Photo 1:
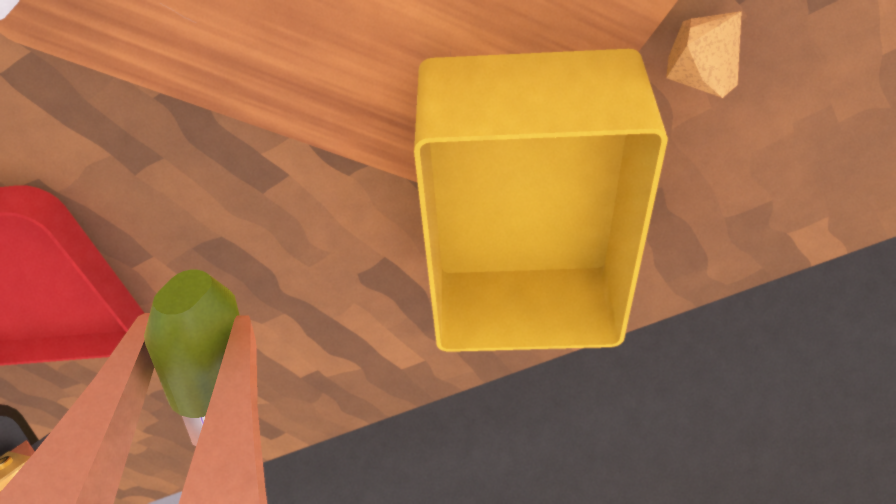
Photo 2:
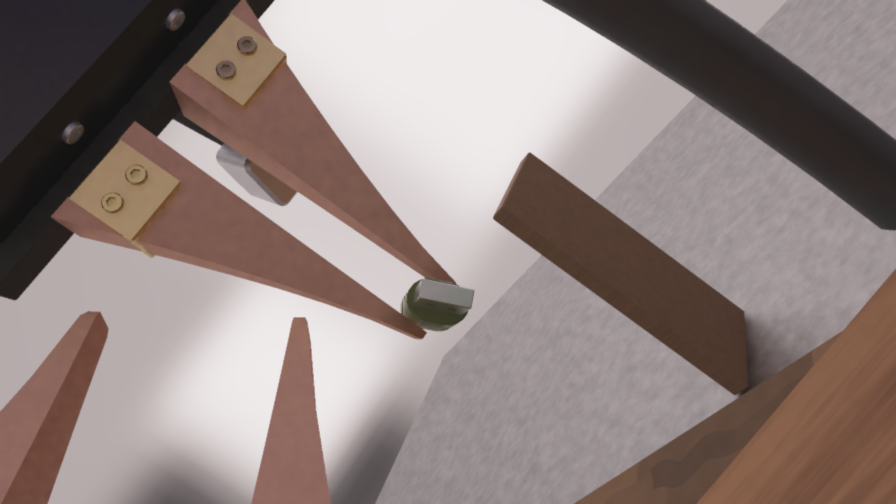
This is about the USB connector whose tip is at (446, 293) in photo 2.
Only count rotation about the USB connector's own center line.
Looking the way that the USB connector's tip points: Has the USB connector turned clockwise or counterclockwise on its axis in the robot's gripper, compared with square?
Clockwise
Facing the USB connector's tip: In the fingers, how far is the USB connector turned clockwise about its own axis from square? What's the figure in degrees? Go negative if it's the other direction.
-23
